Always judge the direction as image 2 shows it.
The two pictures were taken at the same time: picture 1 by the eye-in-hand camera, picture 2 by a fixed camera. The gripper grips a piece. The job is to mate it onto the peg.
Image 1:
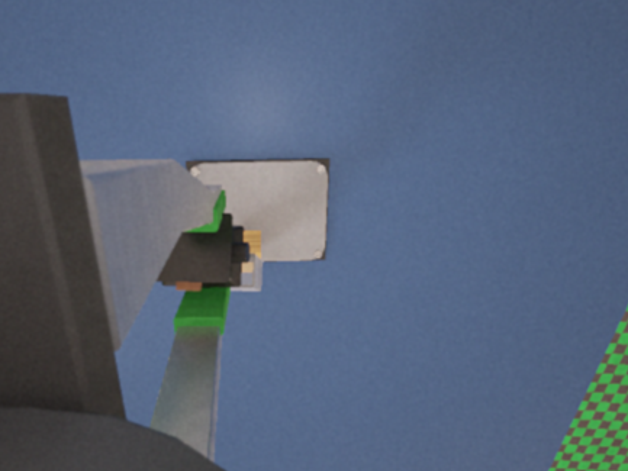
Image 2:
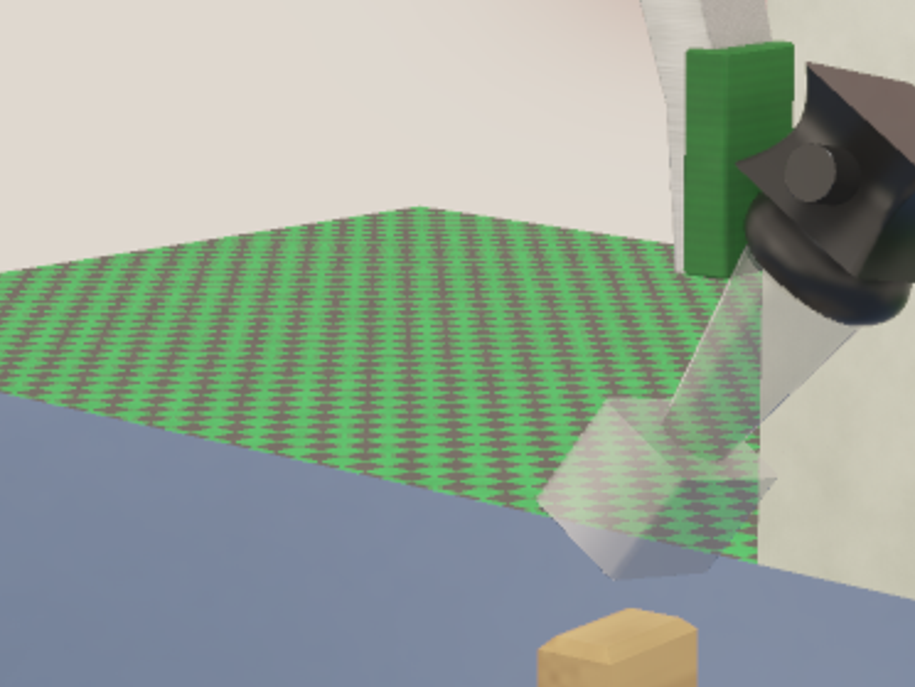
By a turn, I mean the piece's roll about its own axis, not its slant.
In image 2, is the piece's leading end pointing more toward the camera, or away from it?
Away
